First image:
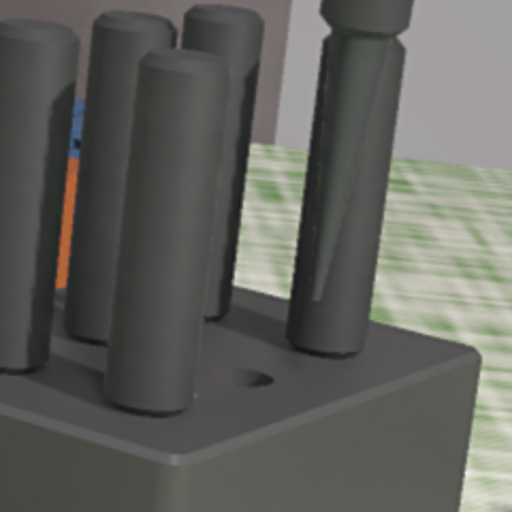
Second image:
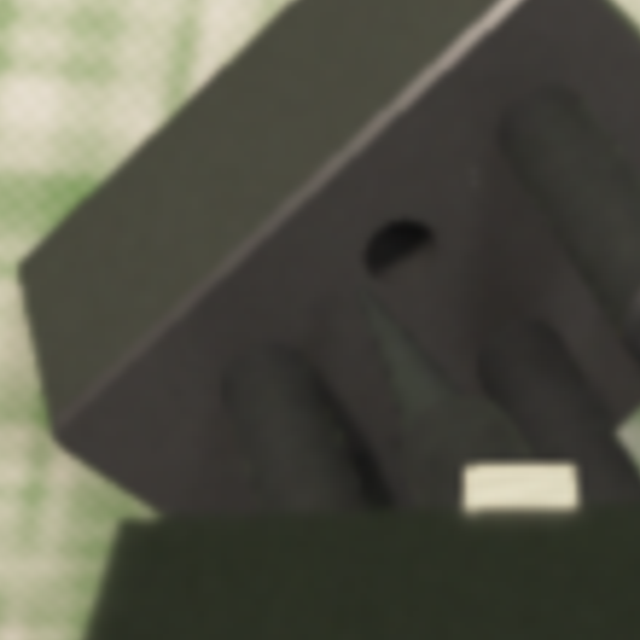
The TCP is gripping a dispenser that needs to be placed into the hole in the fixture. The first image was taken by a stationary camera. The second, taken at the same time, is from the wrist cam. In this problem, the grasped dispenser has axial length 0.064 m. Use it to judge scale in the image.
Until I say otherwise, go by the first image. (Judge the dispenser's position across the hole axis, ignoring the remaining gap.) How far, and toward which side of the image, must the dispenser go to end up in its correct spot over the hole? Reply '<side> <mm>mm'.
left 6.6mm

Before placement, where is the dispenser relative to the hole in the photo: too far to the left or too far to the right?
It's too far to the right.

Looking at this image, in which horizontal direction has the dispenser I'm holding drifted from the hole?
To the right.

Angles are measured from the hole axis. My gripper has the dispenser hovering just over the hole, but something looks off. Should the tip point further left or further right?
Further right.

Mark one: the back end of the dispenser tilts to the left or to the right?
right

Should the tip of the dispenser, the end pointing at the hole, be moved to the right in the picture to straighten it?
Yes

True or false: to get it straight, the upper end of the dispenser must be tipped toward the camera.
False

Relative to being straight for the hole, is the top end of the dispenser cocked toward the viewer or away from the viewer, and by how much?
Toward the viewer, 7°

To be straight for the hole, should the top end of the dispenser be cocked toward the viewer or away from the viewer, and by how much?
Away from the viewer, 7°
